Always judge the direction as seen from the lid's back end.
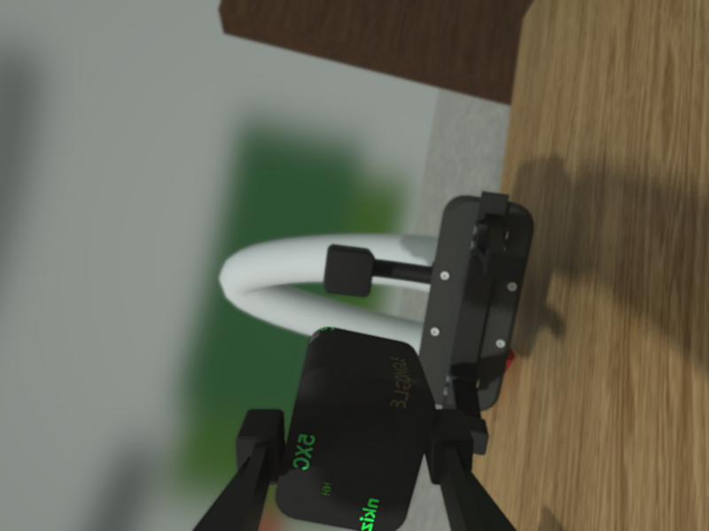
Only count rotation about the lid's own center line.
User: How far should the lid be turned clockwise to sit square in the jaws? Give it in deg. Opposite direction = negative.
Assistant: -13
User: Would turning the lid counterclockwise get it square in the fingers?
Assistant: Yes
